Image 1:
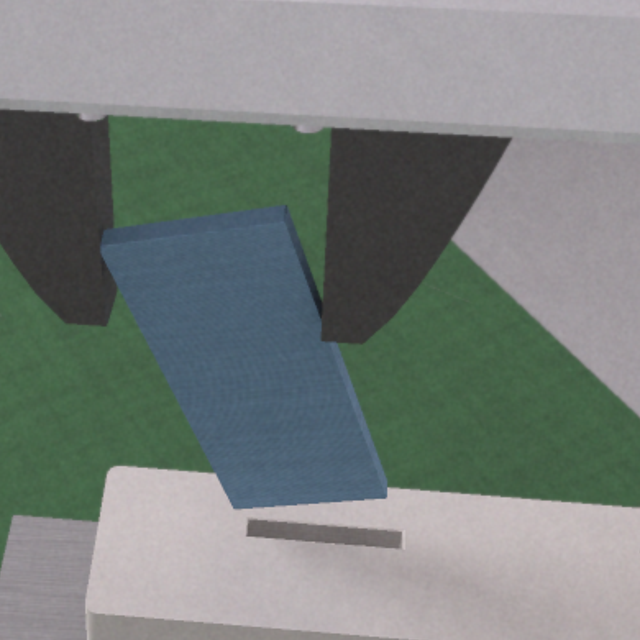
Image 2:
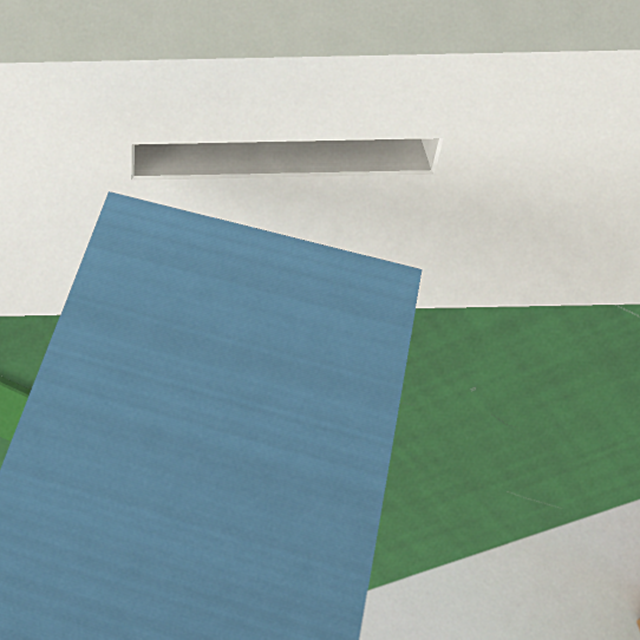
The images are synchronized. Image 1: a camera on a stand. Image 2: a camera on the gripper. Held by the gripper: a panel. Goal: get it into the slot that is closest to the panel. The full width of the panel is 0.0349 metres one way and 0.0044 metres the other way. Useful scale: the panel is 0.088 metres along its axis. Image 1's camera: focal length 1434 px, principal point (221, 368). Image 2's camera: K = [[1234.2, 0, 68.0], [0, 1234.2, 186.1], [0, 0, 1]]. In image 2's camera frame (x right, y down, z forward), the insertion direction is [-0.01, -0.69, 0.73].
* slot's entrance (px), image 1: (325, 533)
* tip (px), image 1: (310, 496)
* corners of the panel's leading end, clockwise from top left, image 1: (236, 493), (387, 482), (387, 498), (234, 510)
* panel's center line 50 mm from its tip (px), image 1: (249, 358)
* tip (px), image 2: (259, 240)
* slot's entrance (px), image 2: (285, 159)
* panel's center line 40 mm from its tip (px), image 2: (166, 573)
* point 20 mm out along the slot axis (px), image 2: (310, 285)
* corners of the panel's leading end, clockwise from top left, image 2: (109, 190), (422, 268), (413, 291), (107, 214)
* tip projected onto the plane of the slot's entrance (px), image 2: (246, 161)
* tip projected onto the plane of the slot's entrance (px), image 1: (305, 532)
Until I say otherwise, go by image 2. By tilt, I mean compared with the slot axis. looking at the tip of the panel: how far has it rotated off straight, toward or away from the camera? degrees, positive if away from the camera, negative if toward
-2.4°
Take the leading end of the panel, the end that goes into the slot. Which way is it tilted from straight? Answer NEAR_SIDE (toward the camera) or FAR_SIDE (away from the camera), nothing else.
NEAR_SIDE
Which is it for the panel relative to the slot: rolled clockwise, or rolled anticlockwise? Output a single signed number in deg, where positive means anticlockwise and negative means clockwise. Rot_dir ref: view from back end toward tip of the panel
-2.5
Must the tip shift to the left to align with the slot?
no
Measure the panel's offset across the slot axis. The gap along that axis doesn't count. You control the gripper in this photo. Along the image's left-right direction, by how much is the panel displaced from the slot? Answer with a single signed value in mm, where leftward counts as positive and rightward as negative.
+4.5 mm
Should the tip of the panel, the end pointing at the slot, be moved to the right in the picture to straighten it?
No
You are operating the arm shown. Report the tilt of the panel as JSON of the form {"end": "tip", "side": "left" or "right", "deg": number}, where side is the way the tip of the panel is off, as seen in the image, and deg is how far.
{"end": "tip", "side": "right", "deg": 19.3}
